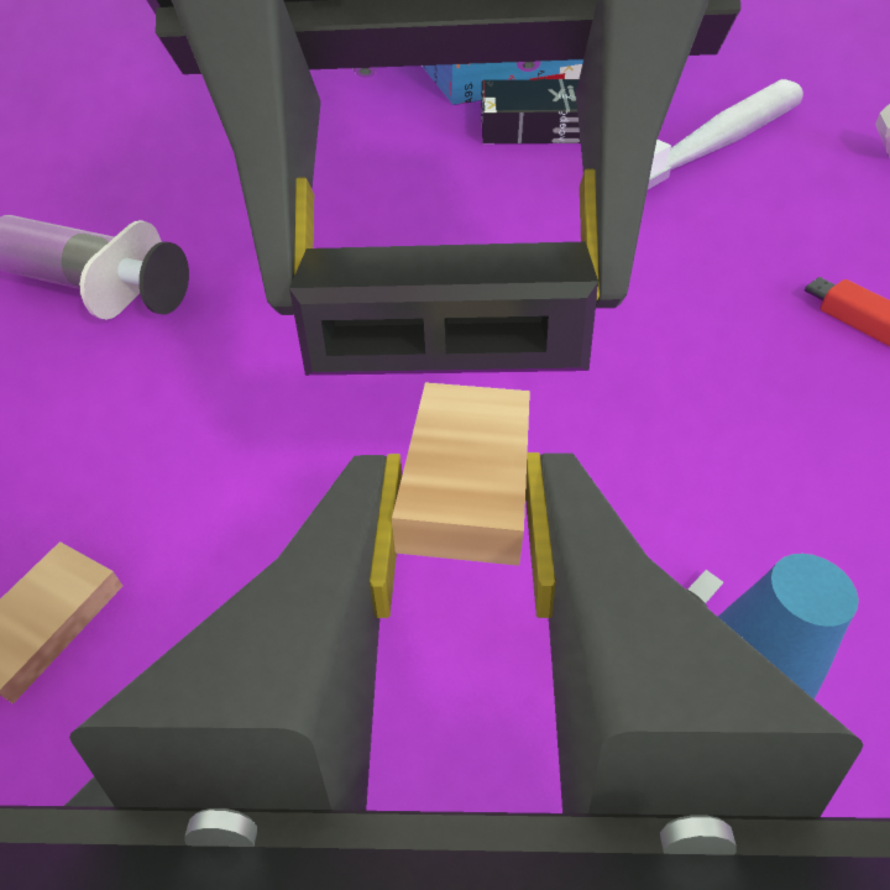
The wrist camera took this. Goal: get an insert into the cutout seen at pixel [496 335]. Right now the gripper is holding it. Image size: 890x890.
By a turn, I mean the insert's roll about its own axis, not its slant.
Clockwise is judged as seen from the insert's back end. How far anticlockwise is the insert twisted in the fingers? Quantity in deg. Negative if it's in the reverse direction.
-3
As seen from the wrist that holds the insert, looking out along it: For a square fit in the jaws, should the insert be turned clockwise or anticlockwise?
anticlockwise
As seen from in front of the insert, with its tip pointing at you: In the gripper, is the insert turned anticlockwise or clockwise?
anticlockwise
